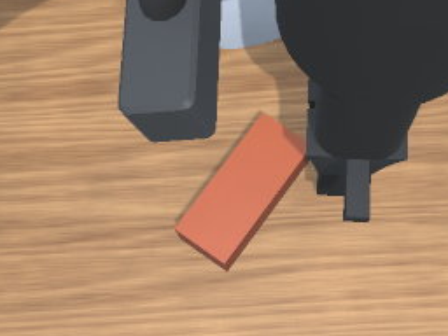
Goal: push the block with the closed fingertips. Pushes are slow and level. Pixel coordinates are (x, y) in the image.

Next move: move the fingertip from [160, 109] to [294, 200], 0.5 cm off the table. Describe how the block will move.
It slides, and turns clockwise by about 60° (seen from above).
